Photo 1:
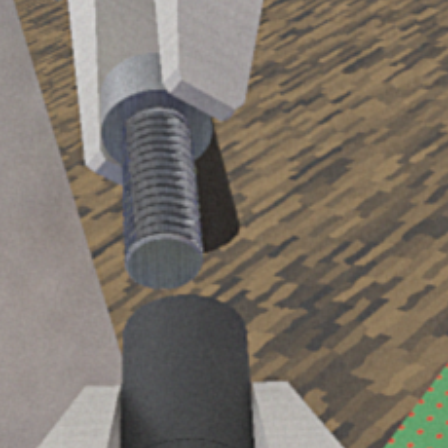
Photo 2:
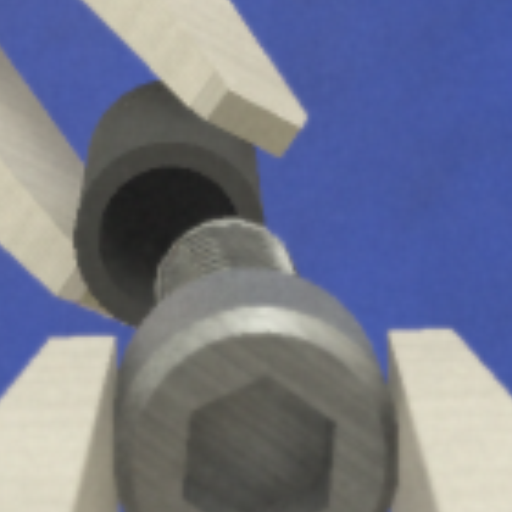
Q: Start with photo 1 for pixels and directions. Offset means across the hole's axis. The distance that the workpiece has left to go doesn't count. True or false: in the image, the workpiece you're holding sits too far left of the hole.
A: True

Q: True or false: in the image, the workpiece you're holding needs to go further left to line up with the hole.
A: False

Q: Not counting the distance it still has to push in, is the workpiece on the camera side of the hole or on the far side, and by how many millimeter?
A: On the far side, 4 mm.

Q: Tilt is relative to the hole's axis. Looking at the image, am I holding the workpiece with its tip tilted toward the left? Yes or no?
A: No

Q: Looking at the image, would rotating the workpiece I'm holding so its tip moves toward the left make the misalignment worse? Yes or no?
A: No

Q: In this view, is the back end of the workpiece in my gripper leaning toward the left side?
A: Yes
